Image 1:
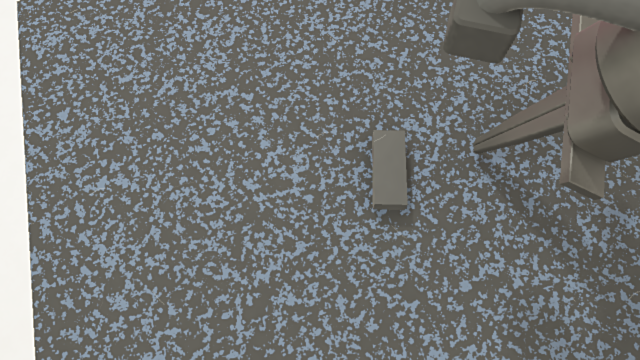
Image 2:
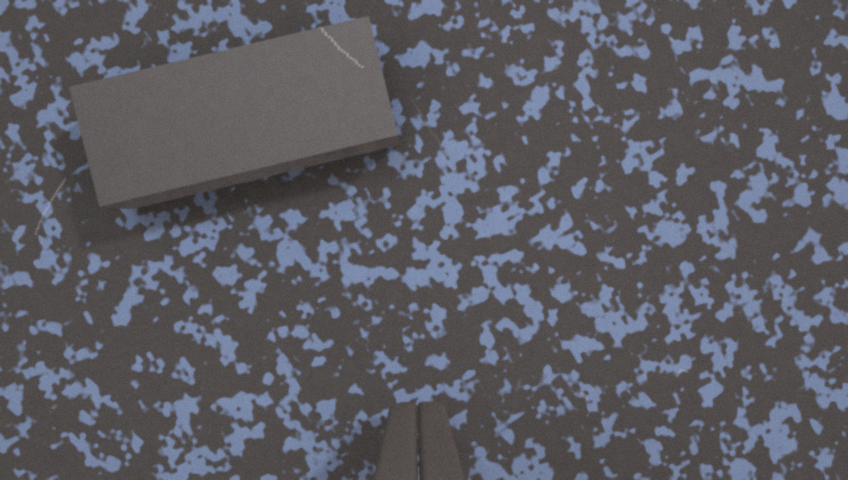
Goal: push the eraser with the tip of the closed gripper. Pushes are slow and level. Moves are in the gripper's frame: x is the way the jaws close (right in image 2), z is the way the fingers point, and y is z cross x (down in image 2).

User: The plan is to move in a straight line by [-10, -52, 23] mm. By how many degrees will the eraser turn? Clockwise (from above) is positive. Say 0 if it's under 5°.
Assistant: -20

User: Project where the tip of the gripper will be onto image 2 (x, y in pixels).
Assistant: [356, 92]

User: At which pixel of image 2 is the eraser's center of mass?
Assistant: [244, 117]
